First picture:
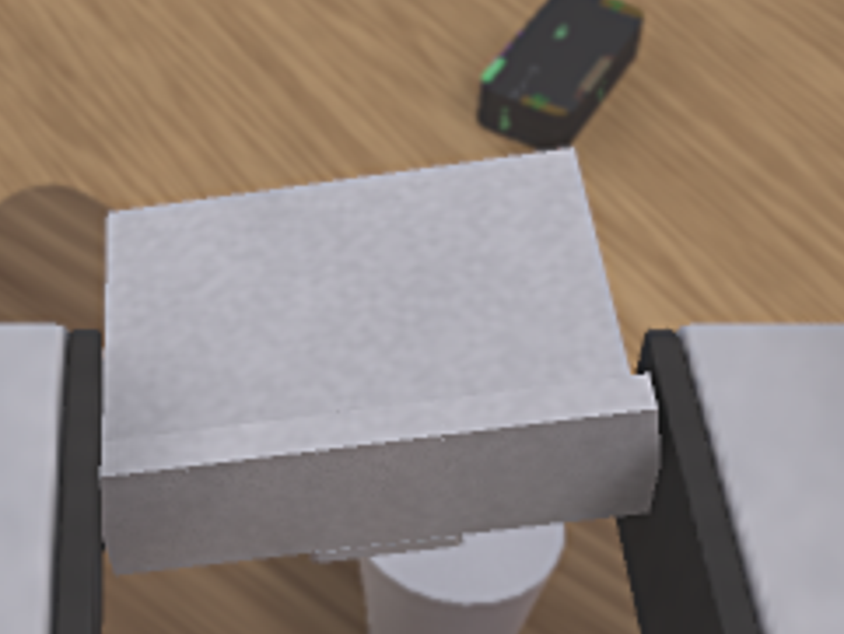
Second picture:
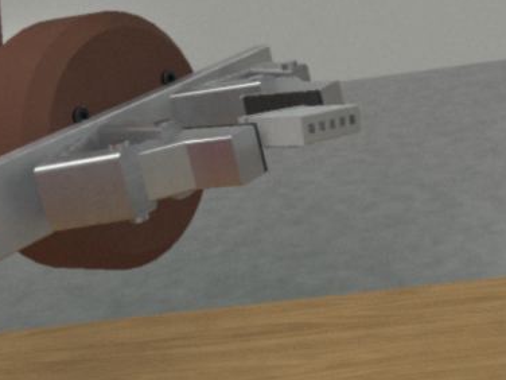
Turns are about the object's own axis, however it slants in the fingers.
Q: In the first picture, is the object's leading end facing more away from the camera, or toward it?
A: away

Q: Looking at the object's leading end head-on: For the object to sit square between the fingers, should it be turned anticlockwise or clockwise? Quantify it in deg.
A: 11 degrees anticlockwise

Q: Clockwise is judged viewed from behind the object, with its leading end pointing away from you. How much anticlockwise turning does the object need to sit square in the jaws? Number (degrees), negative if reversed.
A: -11
